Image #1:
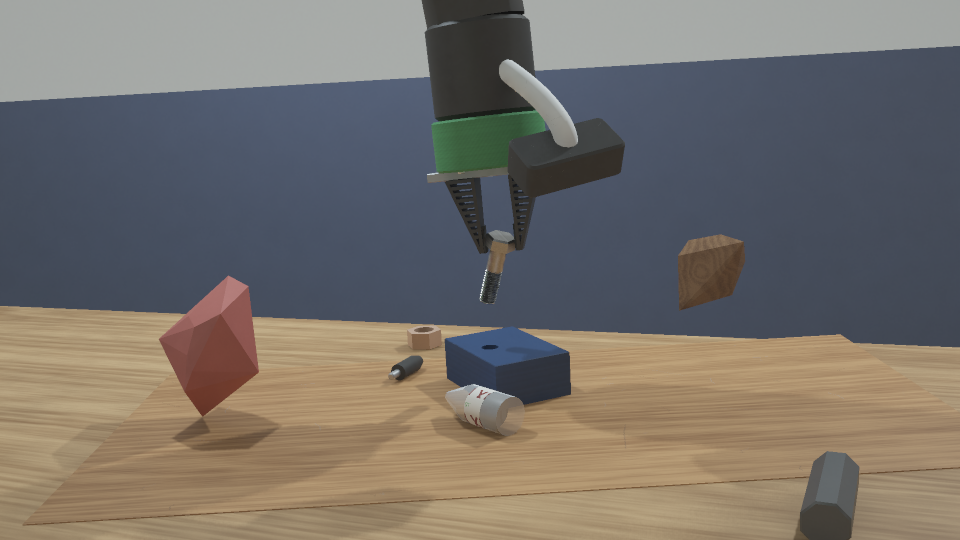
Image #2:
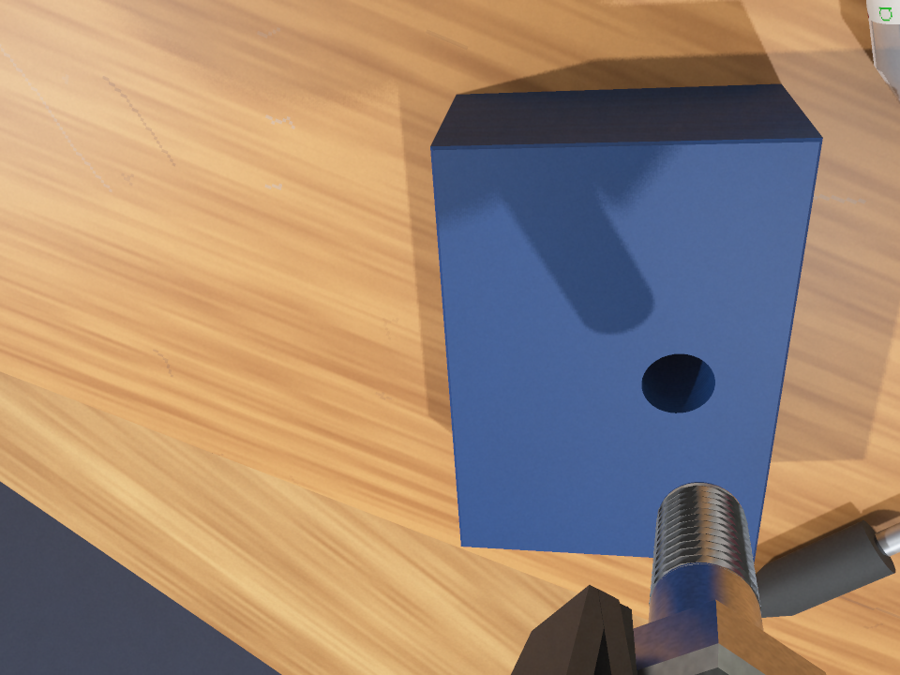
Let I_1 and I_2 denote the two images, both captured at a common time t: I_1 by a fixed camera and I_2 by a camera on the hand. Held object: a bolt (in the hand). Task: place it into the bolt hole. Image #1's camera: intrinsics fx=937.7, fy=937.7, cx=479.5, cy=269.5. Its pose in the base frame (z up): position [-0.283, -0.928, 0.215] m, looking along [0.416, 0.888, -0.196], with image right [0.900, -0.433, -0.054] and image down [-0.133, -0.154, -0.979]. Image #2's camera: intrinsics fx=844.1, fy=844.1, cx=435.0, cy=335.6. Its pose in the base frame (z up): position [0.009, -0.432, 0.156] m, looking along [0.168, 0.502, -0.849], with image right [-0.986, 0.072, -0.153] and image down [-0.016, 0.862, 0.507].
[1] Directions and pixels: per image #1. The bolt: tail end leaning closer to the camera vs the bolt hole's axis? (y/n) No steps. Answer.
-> Yes
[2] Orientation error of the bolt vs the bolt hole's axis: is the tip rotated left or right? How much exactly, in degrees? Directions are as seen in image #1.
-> 14° left
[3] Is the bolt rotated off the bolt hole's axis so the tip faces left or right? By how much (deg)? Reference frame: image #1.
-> 14° left
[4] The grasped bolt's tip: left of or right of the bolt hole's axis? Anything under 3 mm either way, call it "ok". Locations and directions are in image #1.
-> ok
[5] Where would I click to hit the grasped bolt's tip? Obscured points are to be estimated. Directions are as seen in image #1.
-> (487, 300)
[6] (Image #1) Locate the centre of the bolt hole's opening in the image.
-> (489, 347)
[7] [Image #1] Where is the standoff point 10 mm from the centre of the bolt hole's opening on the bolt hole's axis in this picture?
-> (489, 333)
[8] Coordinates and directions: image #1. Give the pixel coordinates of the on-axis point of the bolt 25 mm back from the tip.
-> (494, 269)
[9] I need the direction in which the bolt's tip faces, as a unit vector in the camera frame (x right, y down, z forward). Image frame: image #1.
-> [-0.19, 0.89, 0.42]
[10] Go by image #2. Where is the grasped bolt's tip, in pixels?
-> (700, 520)
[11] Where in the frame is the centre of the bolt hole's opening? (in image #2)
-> (678, 384)
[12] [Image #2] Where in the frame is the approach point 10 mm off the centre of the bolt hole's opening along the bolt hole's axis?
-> (683, 418)
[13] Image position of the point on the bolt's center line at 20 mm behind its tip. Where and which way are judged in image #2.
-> (703, 590)
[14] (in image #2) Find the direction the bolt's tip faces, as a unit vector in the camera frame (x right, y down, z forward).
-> [0.28, -0.20, 0.94]
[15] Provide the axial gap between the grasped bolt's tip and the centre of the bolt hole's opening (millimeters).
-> 33.8
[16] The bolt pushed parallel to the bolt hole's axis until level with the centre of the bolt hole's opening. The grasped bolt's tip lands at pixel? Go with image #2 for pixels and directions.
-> (678, 384)
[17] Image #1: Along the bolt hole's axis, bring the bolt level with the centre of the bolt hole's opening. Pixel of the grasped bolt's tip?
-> (489, 347)
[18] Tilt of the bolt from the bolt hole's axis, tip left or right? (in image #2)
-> Right
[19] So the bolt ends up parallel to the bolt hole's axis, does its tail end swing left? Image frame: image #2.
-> No
